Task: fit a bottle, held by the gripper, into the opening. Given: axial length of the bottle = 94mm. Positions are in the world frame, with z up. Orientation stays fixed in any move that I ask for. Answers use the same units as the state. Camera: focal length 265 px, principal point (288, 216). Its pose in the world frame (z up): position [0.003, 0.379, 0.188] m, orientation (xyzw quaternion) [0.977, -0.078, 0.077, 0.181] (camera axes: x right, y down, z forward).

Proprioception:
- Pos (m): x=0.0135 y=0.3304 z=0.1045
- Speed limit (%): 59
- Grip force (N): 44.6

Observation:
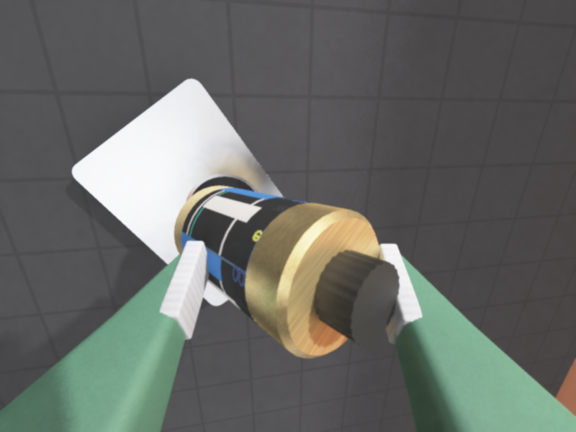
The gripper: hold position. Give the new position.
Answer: x=0.0135 y=0.3304 z=0.1045
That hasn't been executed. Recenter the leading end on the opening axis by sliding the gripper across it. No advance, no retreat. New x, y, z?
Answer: x=0.0156 y=0.3266 z=0.1045
